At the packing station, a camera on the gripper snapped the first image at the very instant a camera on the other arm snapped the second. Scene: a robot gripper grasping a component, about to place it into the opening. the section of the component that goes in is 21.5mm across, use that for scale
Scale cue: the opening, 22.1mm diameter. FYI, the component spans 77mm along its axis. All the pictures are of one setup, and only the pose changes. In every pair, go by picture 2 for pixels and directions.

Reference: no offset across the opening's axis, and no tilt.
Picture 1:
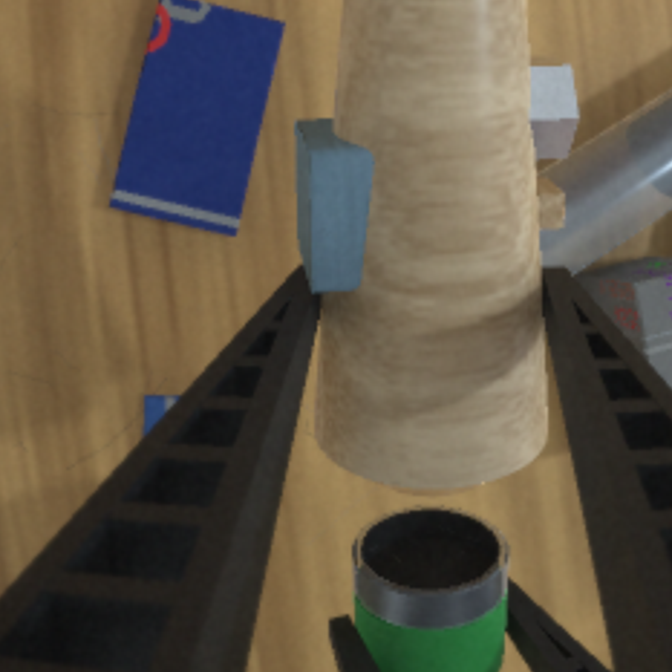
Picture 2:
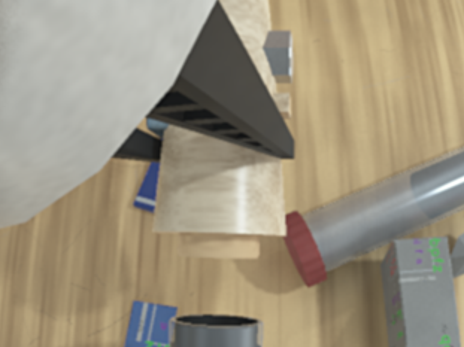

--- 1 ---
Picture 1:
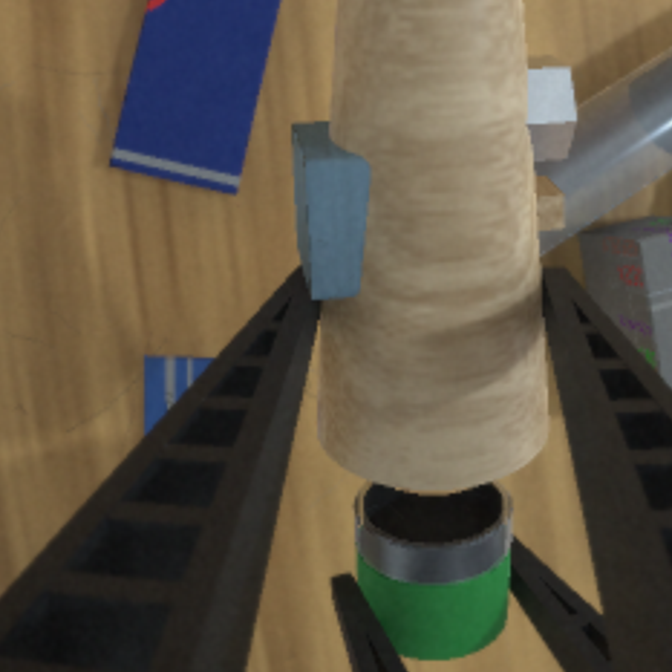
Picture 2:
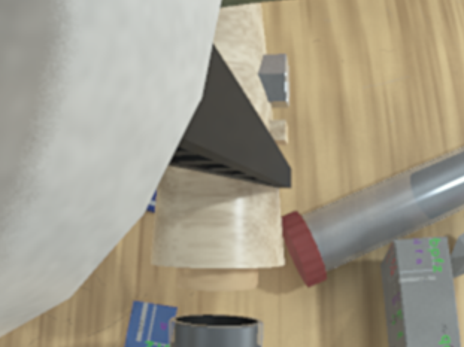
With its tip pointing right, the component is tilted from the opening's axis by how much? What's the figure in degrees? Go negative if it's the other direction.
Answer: 1.2

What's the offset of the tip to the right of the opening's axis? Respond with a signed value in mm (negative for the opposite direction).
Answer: 0

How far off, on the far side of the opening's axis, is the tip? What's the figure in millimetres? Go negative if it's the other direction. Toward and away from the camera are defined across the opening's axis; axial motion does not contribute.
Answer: 0

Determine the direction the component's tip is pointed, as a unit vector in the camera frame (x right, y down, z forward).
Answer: [-0.01, 0.99, 0.10]

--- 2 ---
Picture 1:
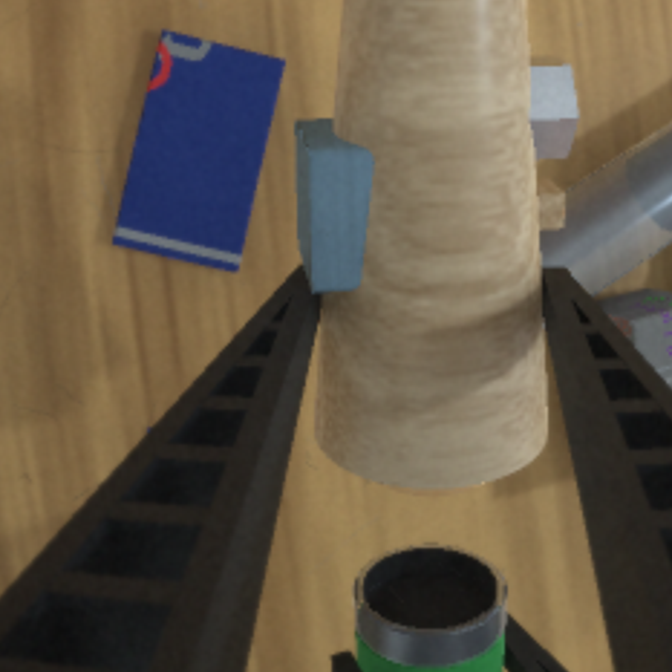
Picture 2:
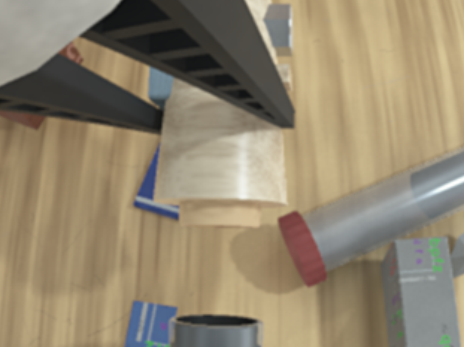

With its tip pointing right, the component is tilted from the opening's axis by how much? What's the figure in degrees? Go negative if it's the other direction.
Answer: 0.0

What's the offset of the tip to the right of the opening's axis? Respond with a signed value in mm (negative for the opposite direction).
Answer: 0

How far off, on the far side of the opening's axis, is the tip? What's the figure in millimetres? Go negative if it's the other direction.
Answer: 0

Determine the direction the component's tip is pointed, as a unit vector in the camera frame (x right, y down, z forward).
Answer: [-0.03, 1.00, 0.07]

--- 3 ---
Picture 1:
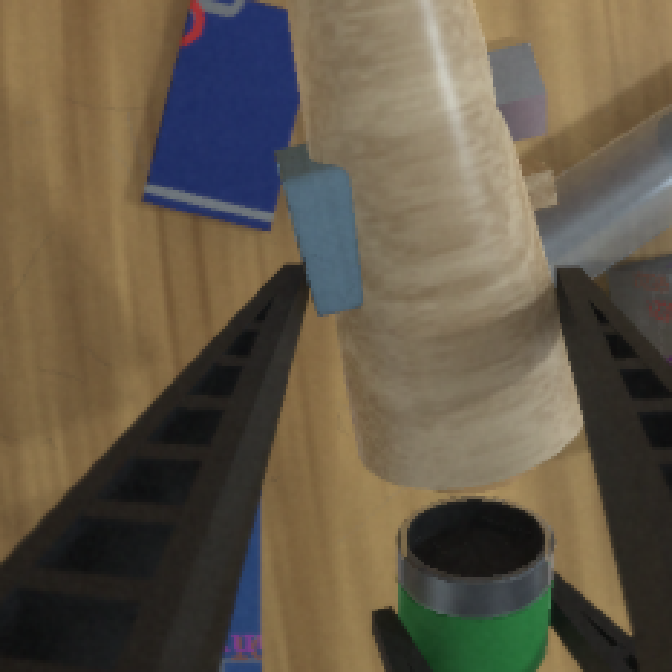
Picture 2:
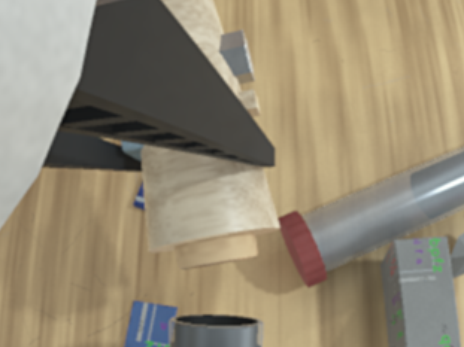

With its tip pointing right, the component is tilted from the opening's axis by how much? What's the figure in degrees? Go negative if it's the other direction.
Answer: 11.6

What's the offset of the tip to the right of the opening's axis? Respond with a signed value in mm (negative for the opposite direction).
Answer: 0

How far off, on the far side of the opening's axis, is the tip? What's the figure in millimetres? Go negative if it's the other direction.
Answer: 0

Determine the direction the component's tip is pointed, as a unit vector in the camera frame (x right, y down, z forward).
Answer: [0.17, 0.99, 0.01]

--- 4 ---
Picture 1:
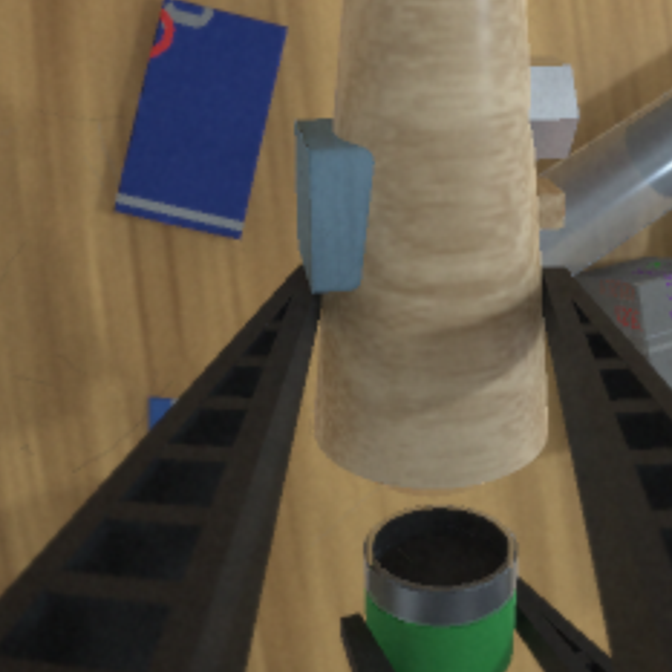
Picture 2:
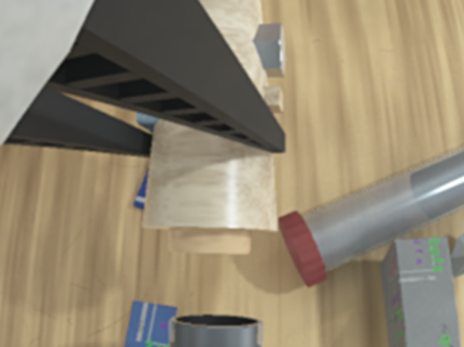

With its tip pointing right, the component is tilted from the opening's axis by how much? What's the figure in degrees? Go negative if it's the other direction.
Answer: 0.0

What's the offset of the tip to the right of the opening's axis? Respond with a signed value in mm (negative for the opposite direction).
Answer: -2

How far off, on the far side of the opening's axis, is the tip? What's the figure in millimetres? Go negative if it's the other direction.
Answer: -1

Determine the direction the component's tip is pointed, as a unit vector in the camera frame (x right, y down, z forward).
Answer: [-0.03, 1.00, 0.07]
